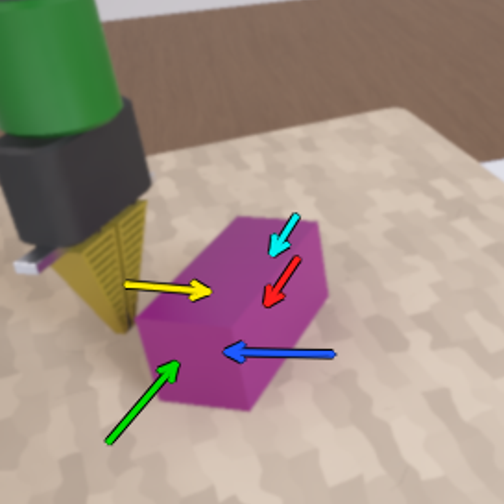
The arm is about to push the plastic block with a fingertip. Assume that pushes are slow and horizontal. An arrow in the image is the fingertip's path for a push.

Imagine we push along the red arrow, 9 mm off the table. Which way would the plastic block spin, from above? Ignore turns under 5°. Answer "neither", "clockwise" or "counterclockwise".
neither
